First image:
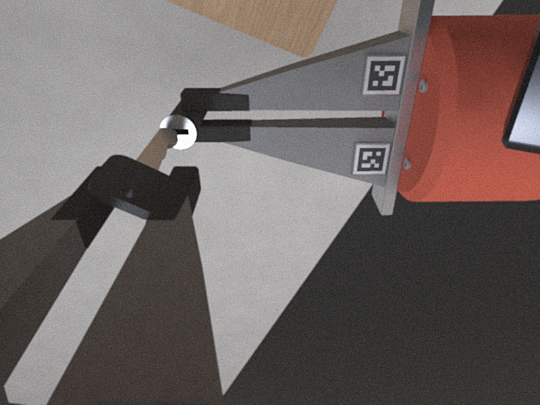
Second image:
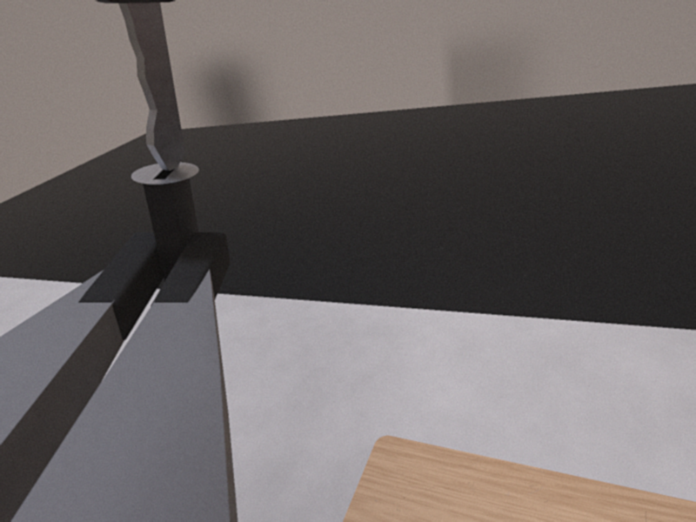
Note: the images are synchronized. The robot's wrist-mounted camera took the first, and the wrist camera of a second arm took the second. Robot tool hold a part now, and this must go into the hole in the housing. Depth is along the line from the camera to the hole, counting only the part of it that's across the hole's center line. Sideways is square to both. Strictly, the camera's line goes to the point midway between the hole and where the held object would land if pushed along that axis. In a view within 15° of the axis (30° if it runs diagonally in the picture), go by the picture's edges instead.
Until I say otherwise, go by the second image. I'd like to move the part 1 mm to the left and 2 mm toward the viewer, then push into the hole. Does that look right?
Not yet. Twist the part 29° anticlockwise, as seen from its rear end. Then make that move, and guide it straight in.

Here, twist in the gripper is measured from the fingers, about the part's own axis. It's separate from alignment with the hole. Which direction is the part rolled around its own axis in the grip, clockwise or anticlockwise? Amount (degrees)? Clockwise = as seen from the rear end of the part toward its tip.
clockwise, 29°
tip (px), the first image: x=171, y=131
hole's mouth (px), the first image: x=178, y=132
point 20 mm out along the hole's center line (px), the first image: x=165, y=152
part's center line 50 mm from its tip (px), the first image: x=129, y=194
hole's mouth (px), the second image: x=165, y=172
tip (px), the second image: x=169, y=168
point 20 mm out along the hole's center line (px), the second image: x=147, y=80
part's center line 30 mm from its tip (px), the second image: x=143, y=25
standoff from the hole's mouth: 0 mm
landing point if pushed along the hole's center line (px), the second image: x=170, y=169
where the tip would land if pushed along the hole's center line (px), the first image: x=172, y=131

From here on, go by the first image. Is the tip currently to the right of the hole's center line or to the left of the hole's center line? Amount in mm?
left, 3 mm

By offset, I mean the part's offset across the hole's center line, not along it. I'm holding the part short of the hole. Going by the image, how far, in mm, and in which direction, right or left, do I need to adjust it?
3 mm, right
